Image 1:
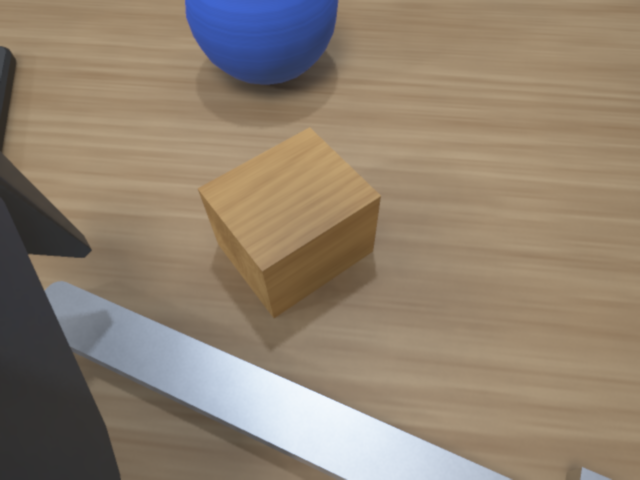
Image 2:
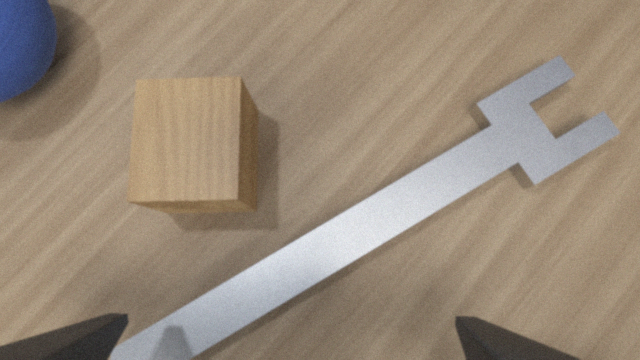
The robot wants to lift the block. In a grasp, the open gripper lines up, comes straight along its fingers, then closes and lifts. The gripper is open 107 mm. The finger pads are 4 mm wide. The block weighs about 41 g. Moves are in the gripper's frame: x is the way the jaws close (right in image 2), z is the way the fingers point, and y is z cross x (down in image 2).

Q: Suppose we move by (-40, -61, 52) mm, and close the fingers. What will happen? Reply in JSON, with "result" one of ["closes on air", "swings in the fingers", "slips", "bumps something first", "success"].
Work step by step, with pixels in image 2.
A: Open fingertips: (78, 118) and (331, 116)
Their height above the table: 19 mm
Way in: clear.
The fingers overlap it by 20 mm from their tips.
Width at the pads: 40 mm
Once gripped, the pads press on it head-on.
Weight: about 41 g
Center of mass: (200, 150)
The pads can hold that.
Answer: {"result": "success"}
